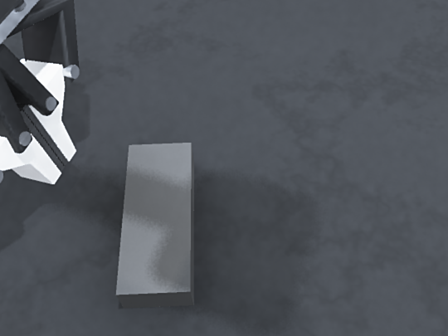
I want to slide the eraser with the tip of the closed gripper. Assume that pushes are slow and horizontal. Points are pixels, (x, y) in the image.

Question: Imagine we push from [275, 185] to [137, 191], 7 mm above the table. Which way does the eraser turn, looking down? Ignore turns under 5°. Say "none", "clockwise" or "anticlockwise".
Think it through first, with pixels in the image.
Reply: In the image, it goes mostly left.
The center of mass is at [159, 220].
The push's line passes above the center of mass.
Pushing left, above the center of mass, turns it counterclockwise.
Answer: anticlockwise
